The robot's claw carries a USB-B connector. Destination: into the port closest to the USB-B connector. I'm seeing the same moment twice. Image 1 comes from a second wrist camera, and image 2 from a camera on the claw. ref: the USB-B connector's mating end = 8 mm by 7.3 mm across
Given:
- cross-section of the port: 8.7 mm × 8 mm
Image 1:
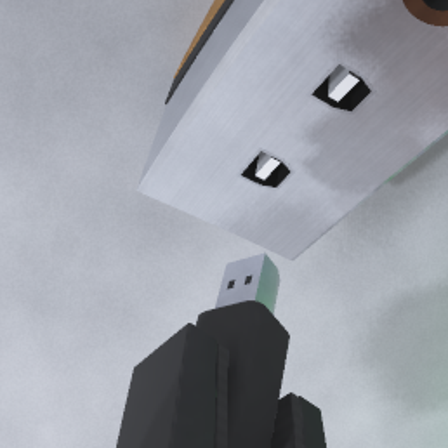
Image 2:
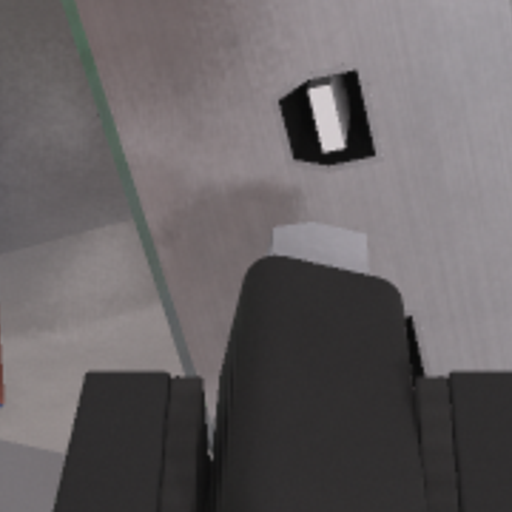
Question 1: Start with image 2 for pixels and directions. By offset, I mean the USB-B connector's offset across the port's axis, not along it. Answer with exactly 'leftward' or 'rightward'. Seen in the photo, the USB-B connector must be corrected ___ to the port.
leftward
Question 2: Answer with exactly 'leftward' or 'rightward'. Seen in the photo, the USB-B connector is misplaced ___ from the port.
rightward
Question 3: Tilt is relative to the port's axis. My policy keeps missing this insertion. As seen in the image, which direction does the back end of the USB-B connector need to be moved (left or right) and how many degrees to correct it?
Left, 4 degrees
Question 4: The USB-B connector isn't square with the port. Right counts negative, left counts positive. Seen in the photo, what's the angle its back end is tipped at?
-4°
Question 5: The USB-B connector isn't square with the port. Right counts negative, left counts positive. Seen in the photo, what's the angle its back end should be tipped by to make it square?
4°
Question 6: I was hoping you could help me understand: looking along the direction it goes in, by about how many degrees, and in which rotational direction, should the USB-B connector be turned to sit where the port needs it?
28° counterclockwise
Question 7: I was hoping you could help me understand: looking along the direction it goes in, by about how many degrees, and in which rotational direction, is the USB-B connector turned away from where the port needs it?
28° clockwise
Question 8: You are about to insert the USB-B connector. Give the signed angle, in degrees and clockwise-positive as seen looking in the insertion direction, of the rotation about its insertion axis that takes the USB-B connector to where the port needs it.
-28°
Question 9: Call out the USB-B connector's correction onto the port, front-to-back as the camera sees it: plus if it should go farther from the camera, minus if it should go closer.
-2 mm
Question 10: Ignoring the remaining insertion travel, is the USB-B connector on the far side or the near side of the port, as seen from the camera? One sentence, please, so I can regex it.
It is on the far side.
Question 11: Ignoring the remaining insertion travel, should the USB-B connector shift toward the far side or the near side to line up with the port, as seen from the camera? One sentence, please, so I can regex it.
It should shift toward the near side.
